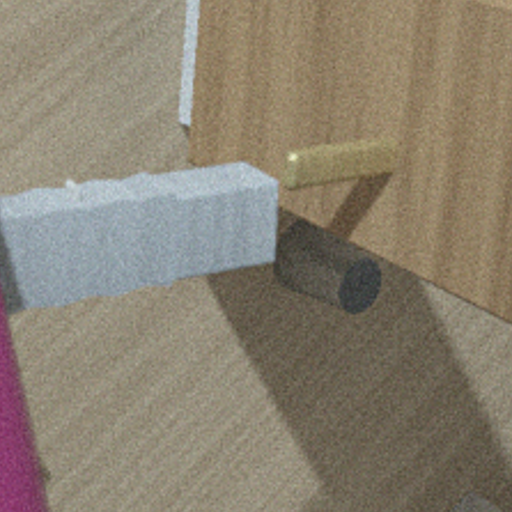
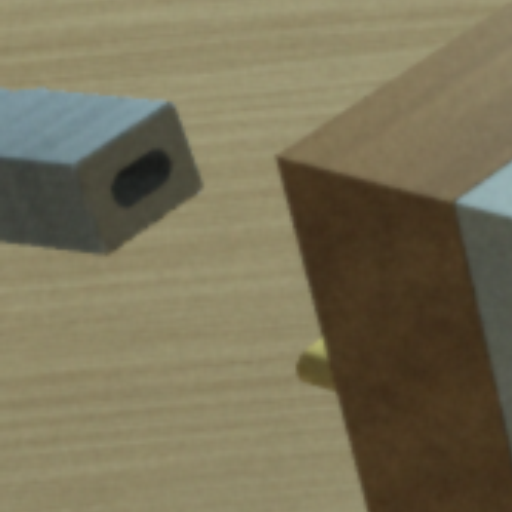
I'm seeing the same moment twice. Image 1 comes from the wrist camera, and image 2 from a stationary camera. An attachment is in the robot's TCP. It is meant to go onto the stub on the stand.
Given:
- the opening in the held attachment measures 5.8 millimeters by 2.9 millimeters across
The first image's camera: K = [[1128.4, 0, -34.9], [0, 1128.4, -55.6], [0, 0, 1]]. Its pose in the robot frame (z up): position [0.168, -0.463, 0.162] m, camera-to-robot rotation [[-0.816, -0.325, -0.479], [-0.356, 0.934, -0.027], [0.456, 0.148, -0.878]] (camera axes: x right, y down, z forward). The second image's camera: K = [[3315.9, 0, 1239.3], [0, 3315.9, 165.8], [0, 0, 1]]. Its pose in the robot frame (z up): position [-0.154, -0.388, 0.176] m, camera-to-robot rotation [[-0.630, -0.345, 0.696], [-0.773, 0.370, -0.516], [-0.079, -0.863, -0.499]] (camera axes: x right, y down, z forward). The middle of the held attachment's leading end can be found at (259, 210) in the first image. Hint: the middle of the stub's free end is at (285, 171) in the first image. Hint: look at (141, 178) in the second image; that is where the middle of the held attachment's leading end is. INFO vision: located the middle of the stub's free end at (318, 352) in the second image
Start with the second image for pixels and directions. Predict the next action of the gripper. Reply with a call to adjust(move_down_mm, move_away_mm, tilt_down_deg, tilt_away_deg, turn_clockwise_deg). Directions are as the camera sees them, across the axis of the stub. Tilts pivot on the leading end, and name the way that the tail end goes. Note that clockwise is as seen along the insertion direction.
adjust(8.5, 7.0, -6, -2, 0)
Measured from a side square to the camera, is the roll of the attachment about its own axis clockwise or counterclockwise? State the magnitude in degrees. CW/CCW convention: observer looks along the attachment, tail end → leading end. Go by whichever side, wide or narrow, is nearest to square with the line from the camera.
33° clockwise
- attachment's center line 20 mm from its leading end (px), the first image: (114, 235)
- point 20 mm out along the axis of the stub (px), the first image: (167, 189)
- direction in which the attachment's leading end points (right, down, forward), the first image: [0.93, -0.06, 0.35]
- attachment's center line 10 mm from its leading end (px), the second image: (44, 167)
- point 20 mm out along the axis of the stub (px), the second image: (121, 293)
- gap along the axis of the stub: 14.5 mm
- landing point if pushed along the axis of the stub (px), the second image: (288, 218)
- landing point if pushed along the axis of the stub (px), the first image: (346, 195)
